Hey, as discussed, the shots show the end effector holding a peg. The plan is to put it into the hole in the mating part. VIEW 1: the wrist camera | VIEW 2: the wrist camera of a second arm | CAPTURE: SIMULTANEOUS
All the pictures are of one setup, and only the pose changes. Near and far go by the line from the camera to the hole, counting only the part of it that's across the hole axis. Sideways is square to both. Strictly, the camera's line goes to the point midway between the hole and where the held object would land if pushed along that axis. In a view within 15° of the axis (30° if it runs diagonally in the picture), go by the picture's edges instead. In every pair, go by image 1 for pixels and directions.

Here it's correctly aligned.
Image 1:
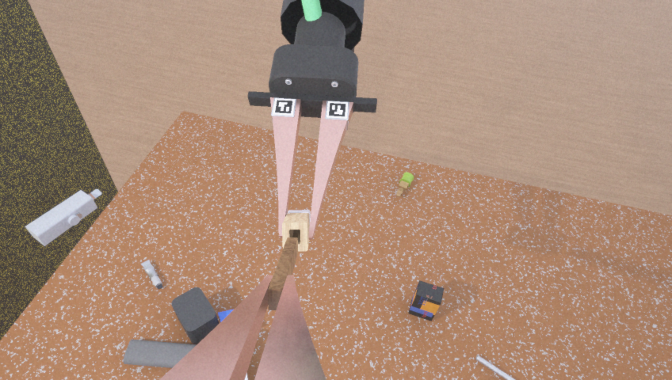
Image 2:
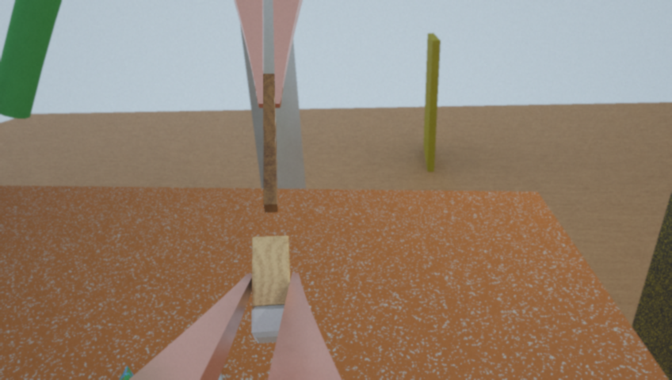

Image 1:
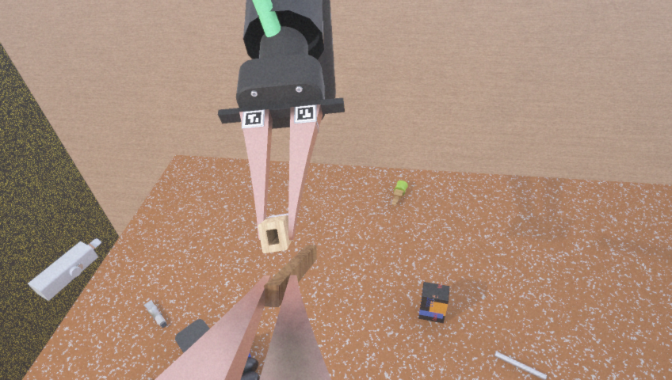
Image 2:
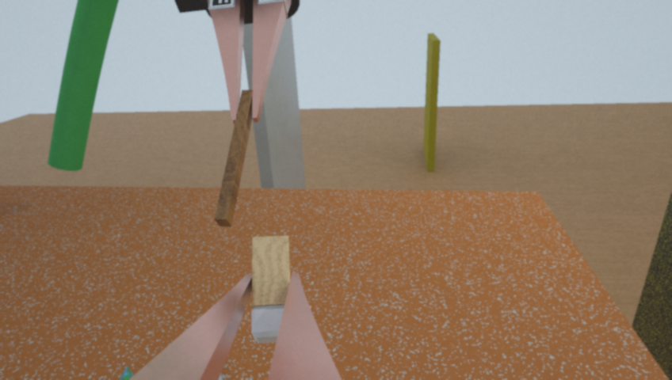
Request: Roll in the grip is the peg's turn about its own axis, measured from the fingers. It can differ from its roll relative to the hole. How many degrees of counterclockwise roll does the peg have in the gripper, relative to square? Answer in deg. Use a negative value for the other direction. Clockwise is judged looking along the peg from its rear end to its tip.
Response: 0

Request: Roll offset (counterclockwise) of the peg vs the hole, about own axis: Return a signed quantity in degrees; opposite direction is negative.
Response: -8

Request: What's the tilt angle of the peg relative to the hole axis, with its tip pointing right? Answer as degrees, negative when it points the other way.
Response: +8

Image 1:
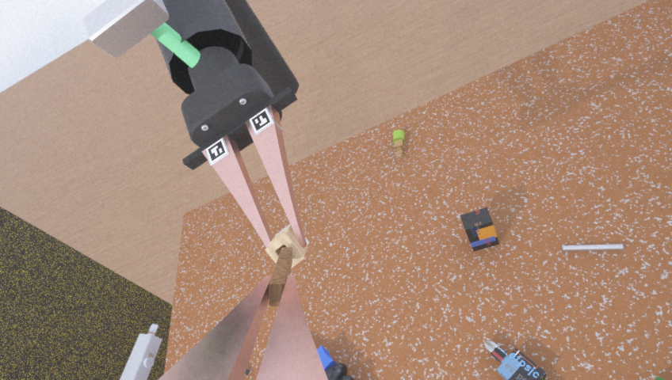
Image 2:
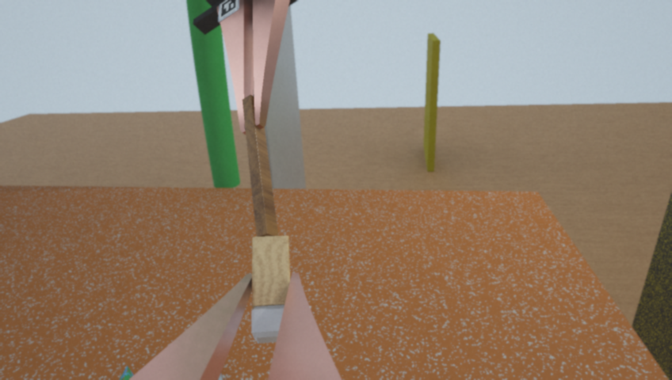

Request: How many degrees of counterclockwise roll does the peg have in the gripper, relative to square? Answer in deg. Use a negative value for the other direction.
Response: 0

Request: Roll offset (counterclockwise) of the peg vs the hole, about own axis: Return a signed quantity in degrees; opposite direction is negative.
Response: -36

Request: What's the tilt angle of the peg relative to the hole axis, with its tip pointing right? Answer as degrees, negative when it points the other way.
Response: -2

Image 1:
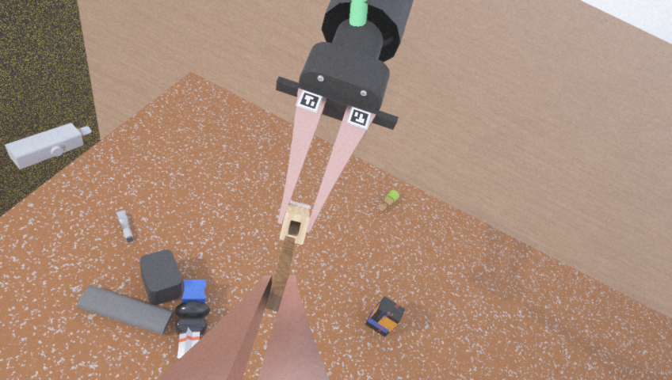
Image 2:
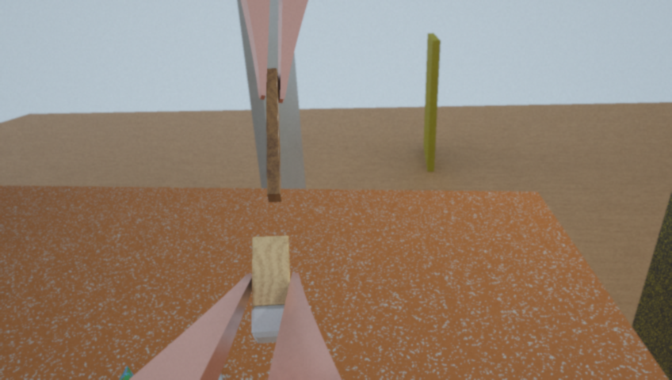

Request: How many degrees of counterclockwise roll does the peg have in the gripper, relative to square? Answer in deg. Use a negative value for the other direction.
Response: -18

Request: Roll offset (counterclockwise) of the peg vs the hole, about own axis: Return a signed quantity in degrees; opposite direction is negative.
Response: -3

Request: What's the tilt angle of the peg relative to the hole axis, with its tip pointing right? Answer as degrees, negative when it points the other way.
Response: 0

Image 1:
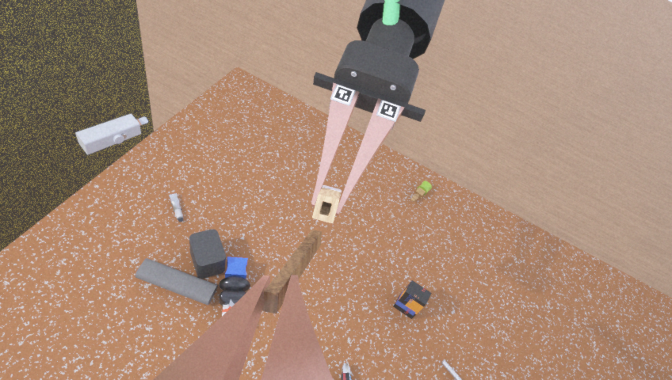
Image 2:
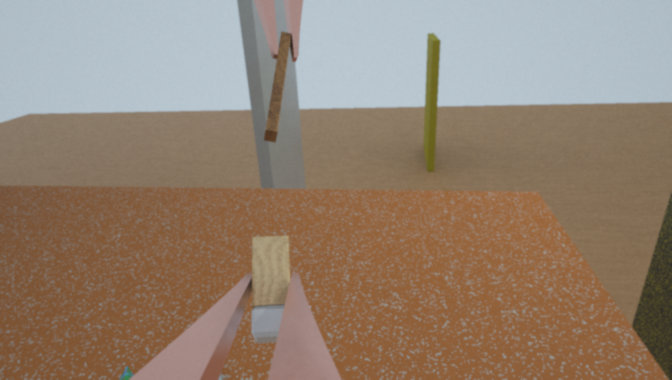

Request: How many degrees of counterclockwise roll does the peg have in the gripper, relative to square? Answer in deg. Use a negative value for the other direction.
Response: -6

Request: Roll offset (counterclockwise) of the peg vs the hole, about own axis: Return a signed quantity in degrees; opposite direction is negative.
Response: +9

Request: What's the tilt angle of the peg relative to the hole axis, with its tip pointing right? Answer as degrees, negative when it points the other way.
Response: +8

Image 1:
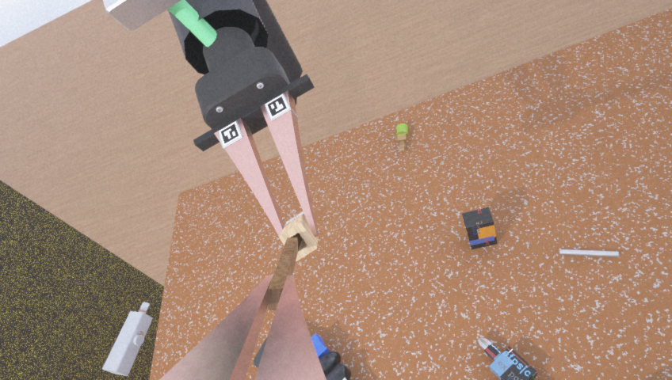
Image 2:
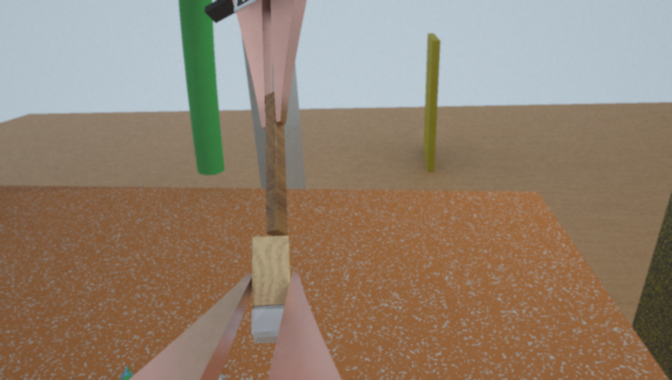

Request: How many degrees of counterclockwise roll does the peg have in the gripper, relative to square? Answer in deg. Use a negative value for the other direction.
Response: 0

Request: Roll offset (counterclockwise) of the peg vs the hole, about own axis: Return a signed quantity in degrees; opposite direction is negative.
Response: -32

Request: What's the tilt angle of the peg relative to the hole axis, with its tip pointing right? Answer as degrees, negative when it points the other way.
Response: 0
